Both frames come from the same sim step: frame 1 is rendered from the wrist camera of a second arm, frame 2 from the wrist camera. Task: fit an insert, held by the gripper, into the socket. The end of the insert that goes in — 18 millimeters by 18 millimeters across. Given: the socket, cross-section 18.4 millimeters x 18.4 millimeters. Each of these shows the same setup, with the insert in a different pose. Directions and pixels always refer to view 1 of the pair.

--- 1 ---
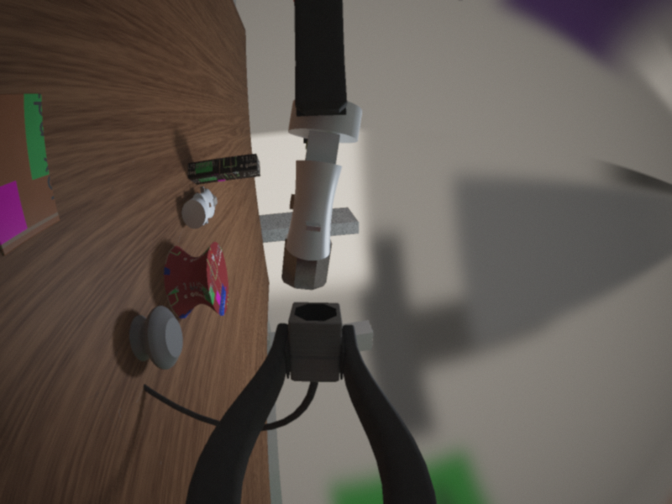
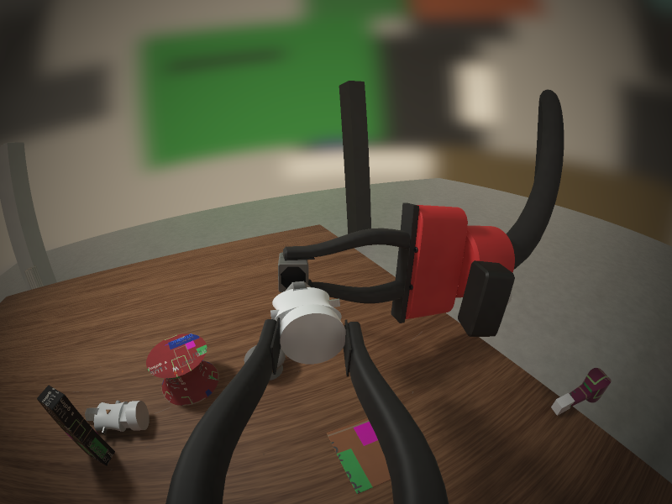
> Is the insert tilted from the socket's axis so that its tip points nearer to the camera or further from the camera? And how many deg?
Further, 3.8°

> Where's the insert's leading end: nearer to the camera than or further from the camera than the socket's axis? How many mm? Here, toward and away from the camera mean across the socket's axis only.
Nearer, 3.3 mm

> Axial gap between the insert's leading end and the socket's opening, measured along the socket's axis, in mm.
15.1 mm

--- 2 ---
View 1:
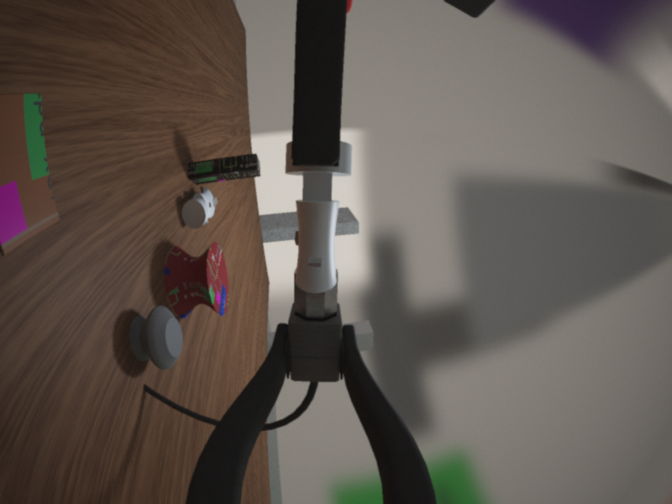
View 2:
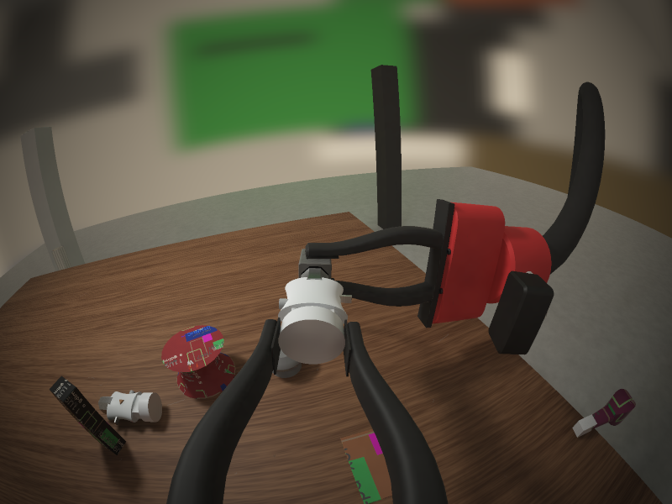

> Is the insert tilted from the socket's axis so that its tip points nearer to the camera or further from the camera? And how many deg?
0.0°

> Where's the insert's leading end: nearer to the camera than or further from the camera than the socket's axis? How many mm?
0.0 mm

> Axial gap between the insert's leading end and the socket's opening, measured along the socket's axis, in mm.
0.6 mm

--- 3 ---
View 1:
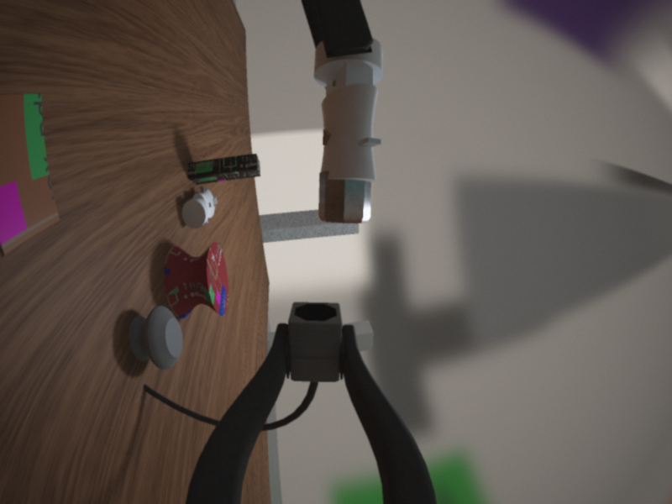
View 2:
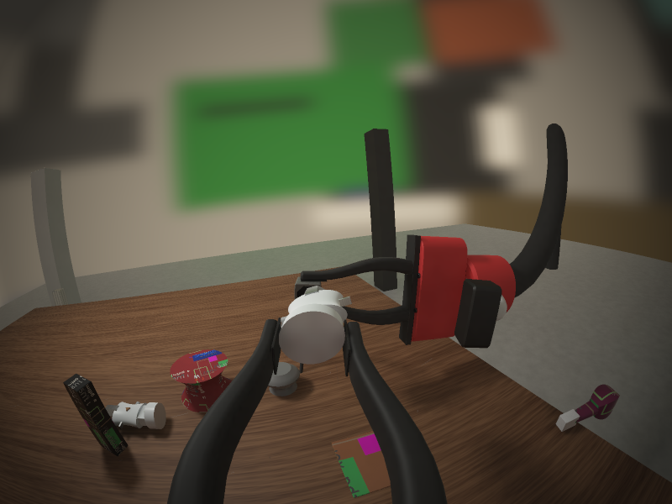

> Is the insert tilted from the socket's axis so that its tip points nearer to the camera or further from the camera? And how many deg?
Nearer, 1.2°

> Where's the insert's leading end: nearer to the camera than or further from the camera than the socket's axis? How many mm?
Nearer, 7.2 mm

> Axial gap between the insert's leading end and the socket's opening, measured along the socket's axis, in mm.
40.6 mm

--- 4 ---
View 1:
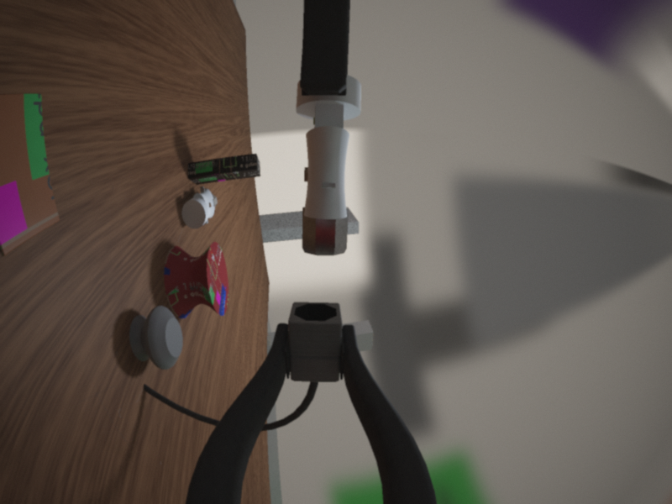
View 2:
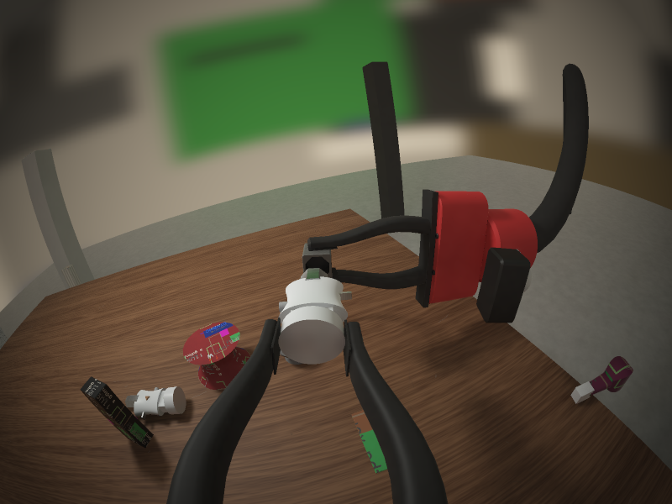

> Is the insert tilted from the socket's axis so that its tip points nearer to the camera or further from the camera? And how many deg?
0.0°

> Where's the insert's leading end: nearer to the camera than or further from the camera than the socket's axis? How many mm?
Further, 1.2 mm

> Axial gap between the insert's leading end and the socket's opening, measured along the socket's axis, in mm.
27.0 mm
